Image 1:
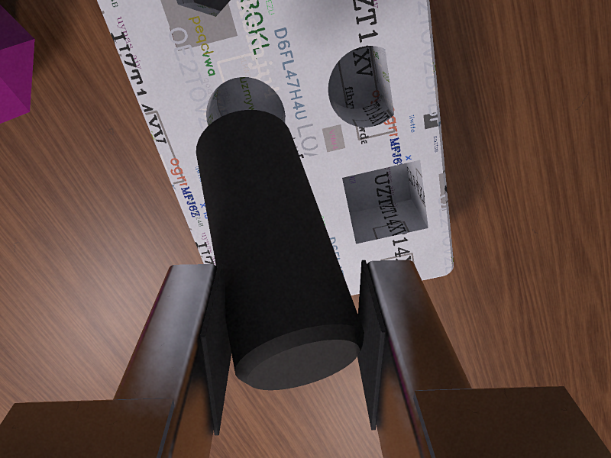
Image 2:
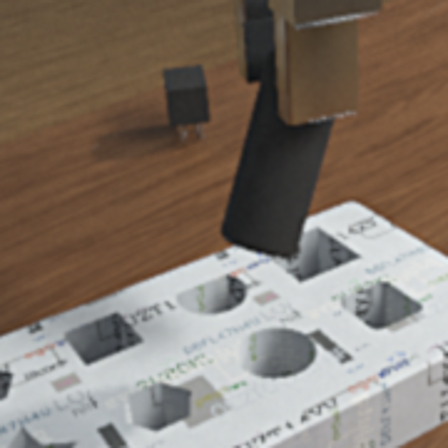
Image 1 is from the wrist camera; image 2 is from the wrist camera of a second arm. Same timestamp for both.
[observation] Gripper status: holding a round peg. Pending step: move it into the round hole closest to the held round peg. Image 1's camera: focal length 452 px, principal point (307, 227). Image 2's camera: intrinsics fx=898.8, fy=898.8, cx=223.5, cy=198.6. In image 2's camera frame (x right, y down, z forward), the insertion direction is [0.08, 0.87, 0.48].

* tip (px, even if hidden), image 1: (244, 144)
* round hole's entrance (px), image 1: (246, 117)
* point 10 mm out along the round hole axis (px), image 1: (243, 125)
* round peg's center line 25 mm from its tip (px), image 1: (262, 212)
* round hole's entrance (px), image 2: (276, 352)
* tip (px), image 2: (257, 247)
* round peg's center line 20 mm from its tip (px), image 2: (272, 189)
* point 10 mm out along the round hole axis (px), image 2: (274, 329)
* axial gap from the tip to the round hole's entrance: 42.6 mm
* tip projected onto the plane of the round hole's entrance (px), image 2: (264, 349)
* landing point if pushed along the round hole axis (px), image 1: (254, 108)
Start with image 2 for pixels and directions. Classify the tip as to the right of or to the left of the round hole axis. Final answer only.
left
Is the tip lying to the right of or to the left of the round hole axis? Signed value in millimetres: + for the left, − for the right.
4.1
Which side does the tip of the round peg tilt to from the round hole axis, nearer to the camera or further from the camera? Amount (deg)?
21° nearer
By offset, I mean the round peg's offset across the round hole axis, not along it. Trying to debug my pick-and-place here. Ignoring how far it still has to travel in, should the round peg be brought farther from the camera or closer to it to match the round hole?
Closer
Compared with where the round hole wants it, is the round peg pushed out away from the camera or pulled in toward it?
Pushed out
